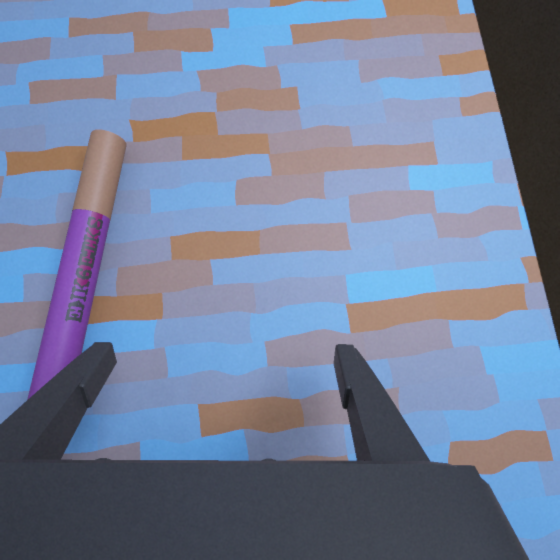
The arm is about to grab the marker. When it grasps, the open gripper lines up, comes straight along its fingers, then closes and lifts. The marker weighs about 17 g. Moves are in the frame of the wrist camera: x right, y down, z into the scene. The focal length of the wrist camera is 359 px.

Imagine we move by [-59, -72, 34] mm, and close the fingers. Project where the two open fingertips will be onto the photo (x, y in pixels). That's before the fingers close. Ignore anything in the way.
[21, 183] and [196, 186]

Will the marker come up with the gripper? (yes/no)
yes

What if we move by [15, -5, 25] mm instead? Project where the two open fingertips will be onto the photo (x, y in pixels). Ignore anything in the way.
[175, 330] and [359, 331]

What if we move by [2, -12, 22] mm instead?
[144, 313] and [331, 315]

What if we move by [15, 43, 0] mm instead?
[155, 467] and [373, 468]

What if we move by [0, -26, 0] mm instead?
[115, 282] and [334, 284]

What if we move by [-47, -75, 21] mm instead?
[28, 166] and [218, 170]

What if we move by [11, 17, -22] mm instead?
[118, 421] and [381, 423]
